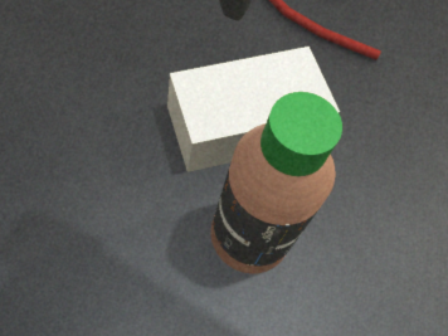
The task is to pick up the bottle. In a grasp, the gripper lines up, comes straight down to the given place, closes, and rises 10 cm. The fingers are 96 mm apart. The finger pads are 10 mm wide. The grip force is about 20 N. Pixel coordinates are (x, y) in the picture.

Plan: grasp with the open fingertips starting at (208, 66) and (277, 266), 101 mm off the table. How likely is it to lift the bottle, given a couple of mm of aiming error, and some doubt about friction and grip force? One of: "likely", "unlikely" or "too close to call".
unlikely
